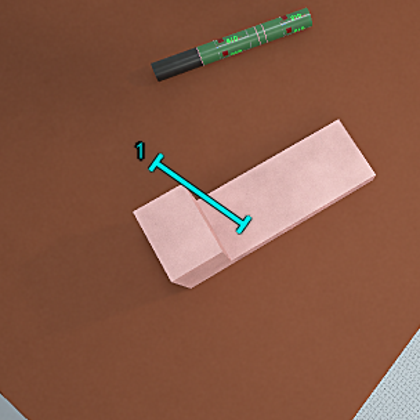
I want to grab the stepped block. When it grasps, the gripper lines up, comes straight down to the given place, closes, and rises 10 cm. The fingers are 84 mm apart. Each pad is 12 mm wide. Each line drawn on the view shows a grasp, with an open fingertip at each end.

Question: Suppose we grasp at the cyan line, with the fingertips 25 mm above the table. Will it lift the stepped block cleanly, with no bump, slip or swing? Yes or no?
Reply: No
